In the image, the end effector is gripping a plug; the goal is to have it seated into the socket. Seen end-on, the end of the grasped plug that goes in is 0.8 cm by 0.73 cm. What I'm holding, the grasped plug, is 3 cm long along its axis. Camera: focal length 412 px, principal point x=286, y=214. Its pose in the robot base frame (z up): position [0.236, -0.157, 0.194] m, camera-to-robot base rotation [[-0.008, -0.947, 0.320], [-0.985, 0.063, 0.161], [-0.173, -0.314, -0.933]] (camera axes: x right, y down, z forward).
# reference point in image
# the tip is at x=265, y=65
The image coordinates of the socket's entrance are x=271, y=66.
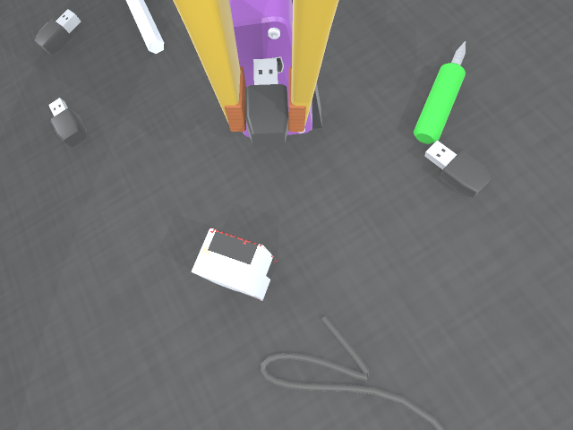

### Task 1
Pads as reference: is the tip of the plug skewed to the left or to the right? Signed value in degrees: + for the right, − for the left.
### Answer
-3

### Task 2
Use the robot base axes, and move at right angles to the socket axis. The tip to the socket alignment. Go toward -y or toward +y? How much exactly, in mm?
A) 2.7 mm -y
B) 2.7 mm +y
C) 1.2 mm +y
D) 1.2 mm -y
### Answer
D

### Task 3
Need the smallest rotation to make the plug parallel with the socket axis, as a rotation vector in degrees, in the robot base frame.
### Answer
[0, -1, -2]

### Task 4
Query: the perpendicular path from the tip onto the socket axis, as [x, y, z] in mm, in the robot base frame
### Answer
[0.0, -1.2, -3.9]

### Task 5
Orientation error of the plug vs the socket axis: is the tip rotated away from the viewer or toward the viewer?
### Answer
away

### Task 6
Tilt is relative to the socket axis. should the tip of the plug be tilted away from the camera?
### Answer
no

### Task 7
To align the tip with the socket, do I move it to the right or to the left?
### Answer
right

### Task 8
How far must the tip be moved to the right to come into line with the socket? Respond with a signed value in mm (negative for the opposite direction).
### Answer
2.0

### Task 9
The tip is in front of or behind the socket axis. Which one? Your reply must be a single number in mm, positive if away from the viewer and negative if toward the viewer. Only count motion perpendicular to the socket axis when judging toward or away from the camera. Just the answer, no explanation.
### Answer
-3.5

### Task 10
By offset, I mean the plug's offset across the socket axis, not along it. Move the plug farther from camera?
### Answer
Yes

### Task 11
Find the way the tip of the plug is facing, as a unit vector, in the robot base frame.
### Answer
[1.00, 0.04, -0.02]

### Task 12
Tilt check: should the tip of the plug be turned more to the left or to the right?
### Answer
right
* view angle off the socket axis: 51 degrees
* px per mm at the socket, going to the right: 2.8
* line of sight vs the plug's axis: 50 degrees
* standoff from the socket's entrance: 2.6 mm
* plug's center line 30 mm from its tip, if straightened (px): x=264, y=141
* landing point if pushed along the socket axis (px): x=265, y=59
